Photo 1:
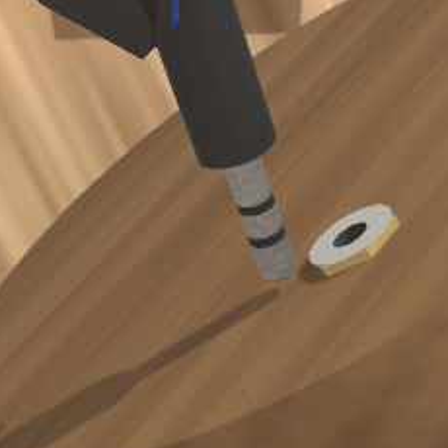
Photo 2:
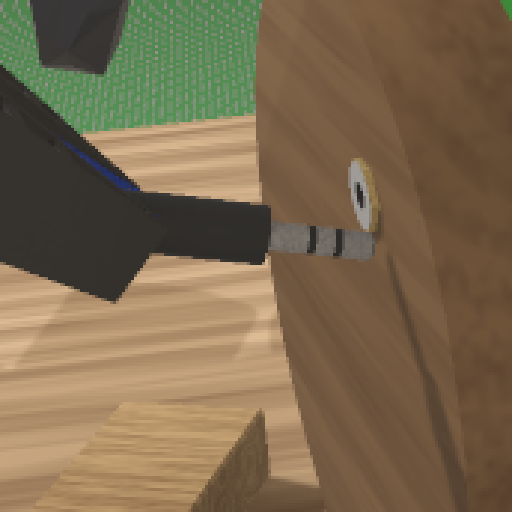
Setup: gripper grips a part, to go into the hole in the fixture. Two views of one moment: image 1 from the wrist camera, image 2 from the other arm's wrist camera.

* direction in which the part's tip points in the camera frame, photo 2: [0.97, 0.14, 0.22]
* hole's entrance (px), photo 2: x=360, y=195
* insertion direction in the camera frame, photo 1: [0.53, 0.73, 0.44]
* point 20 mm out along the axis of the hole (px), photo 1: x=237, y=57
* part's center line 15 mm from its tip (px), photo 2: x=256, y=234
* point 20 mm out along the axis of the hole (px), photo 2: x=207, y=223
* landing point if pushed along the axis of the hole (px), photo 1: x=282, y=277
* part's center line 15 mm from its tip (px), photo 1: x=233, y=136
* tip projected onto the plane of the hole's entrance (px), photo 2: x=376, y=246
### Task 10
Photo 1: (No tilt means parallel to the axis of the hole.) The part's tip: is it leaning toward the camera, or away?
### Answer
away
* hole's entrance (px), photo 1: x=350, y=235
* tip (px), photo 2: x=373, y=247
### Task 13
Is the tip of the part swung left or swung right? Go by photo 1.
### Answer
It's swung left.
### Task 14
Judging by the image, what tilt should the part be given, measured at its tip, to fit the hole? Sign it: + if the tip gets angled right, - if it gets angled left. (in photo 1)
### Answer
13.3°
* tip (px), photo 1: x=279, y=273
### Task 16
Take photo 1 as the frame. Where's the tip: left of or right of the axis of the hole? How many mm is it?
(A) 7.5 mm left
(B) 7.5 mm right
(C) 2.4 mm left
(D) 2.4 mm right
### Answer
A
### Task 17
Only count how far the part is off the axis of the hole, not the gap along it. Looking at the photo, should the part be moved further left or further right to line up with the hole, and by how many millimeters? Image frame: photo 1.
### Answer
Further right, 7.5 mm
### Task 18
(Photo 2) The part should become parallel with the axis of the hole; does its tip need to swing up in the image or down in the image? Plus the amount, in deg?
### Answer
16.5 degrees up
